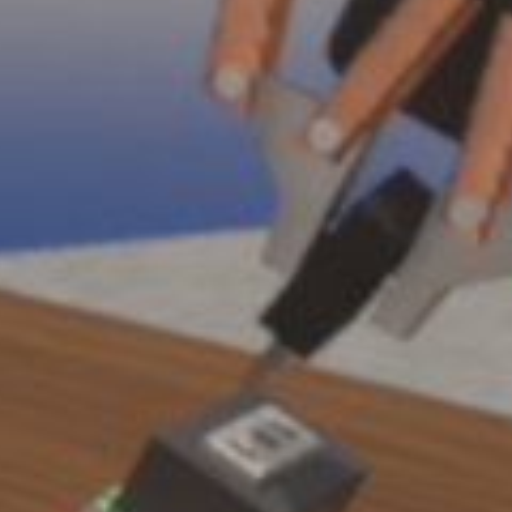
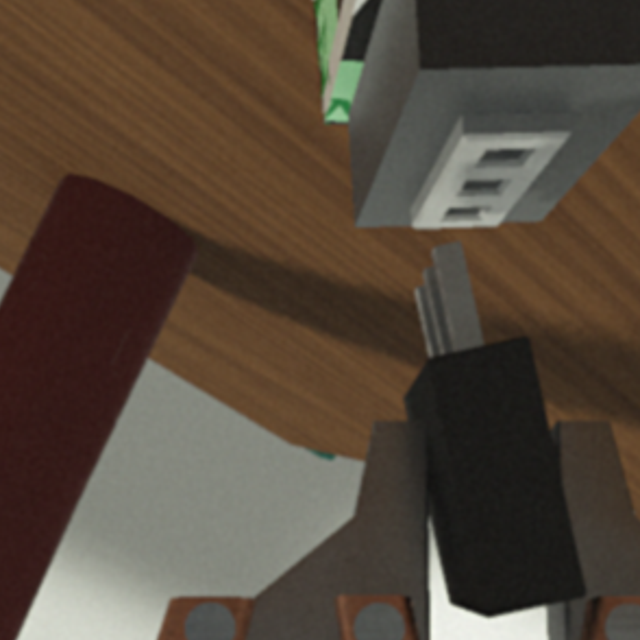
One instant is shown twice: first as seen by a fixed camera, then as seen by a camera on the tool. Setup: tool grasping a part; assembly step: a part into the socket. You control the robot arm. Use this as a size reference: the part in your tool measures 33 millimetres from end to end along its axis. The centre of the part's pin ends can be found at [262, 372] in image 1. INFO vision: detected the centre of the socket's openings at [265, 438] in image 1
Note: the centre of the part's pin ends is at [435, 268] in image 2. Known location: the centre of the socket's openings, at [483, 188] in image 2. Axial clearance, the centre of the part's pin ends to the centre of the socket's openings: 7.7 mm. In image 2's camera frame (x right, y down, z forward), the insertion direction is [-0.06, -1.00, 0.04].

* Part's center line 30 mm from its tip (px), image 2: [504, 573]
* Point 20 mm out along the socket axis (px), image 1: [334, 321]
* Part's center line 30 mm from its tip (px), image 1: [392, 217]
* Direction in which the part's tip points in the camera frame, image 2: [-0.22, -0.98, 0.01]

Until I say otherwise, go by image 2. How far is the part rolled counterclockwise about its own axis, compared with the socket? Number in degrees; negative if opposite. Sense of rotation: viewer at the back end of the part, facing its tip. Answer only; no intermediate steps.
5

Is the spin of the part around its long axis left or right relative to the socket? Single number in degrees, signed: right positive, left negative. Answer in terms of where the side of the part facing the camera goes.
-5
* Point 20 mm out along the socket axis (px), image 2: [497, 393]
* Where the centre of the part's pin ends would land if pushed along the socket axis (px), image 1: [236, 417]
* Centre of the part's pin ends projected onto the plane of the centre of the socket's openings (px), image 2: [430, 188]

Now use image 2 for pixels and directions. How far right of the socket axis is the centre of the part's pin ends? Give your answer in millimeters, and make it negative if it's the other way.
-5

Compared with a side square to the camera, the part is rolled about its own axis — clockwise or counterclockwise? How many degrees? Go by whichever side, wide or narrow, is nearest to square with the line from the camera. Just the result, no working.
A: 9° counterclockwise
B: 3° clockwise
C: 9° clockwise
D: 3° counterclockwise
C

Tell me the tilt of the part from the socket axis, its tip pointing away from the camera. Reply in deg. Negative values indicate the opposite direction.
-3

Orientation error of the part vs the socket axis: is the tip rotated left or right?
Left

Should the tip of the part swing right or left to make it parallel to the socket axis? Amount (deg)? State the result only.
Right, 9°
